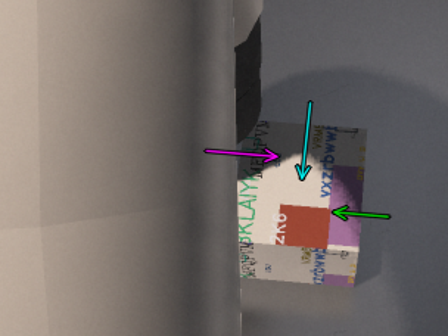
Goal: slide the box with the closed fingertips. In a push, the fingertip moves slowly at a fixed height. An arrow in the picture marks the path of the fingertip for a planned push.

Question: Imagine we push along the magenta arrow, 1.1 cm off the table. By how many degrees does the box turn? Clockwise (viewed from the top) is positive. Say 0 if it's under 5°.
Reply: 17
